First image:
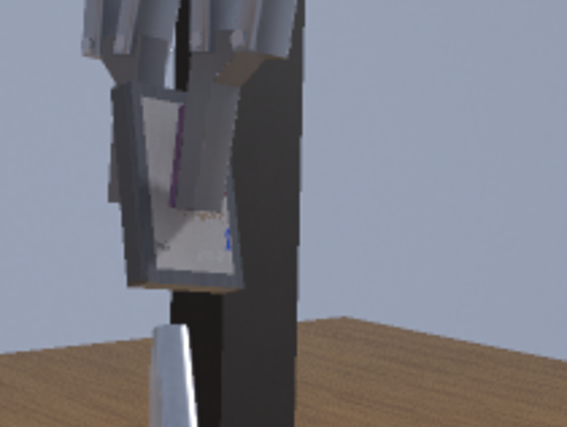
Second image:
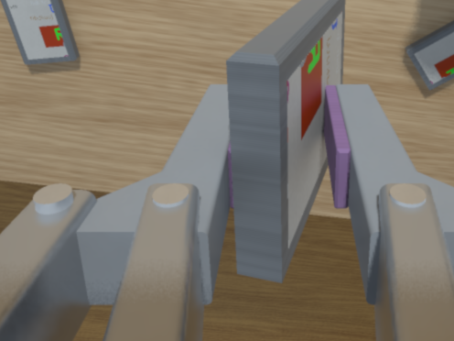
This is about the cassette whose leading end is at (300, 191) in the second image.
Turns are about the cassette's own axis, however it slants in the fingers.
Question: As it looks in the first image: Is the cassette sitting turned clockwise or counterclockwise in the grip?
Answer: counterclockwise
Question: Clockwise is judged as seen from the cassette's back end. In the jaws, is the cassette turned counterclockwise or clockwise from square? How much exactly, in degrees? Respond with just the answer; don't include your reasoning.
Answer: clockwise, 15.9°
